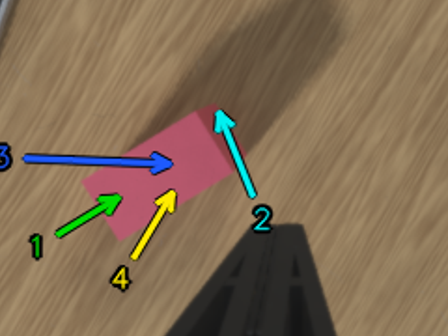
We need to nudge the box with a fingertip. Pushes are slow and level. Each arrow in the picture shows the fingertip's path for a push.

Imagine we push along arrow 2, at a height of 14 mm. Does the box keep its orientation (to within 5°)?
No
